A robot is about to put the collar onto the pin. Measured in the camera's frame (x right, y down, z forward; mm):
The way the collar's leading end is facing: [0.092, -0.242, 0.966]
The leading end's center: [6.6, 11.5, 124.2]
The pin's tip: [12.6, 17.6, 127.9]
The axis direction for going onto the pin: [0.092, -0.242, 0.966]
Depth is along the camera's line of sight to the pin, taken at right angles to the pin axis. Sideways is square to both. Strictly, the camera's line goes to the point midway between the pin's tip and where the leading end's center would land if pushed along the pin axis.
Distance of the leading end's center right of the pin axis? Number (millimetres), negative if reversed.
-5.9
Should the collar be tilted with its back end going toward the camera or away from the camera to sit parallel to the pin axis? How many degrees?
0°
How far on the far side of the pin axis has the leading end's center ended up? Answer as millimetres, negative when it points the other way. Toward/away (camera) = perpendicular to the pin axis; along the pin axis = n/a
-6.7
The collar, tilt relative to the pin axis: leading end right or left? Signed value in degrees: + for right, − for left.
0
